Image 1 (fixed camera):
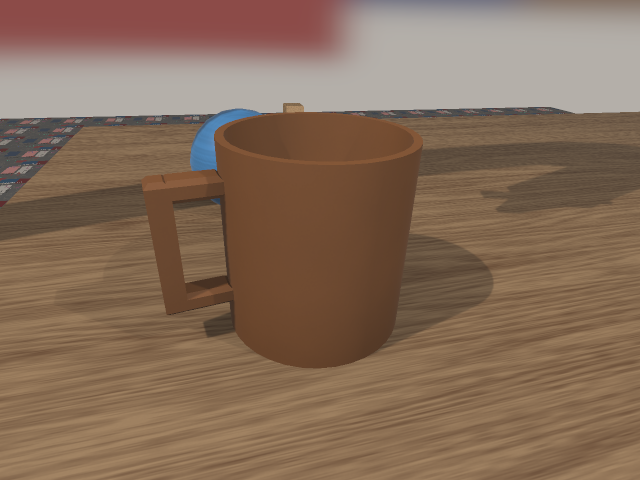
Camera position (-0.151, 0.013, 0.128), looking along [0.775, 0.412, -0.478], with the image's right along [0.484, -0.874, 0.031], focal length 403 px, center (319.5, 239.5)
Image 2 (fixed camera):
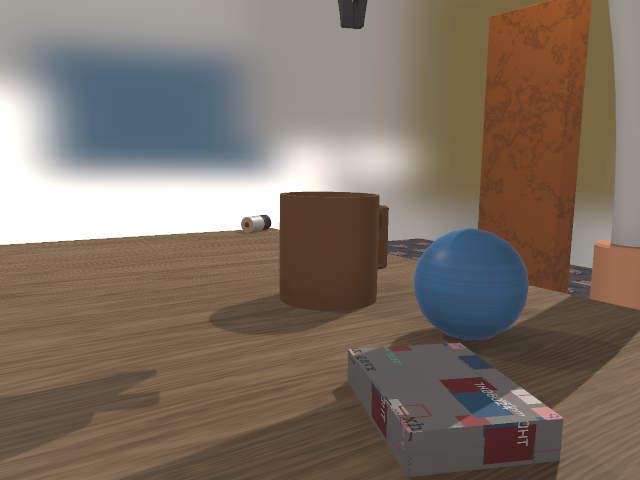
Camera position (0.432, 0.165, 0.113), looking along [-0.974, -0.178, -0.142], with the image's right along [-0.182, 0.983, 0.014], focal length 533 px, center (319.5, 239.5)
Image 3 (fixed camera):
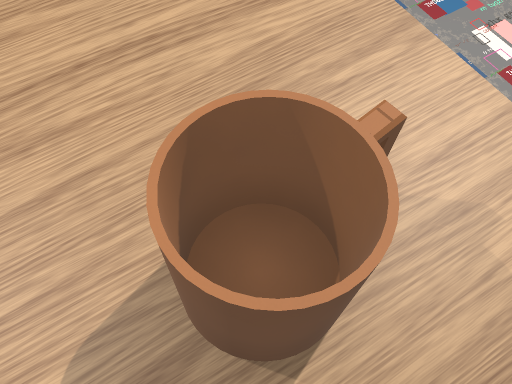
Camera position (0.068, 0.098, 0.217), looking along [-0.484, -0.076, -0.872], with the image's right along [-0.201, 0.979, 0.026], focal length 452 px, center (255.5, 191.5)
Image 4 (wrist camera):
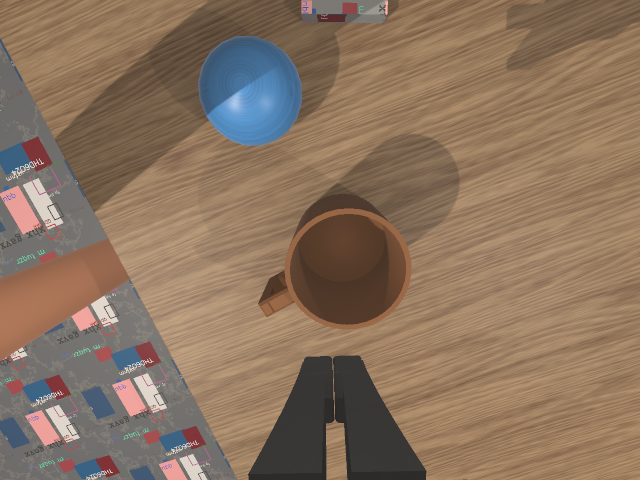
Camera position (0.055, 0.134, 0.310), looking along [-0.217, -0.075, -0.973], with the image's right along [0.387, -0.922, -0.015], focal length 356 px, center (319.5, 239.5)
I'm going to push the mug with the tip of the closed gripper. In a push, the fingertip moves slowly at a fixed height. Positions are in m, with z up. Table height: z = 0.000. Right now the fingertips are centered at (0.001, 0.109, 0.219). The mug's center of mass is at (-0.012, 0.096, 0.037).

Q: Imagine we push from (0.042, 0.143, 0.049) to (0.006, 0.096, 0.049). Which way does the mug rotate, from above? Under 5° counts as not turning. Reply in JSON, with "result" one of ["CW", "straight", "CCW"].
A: {"result": "CW"}
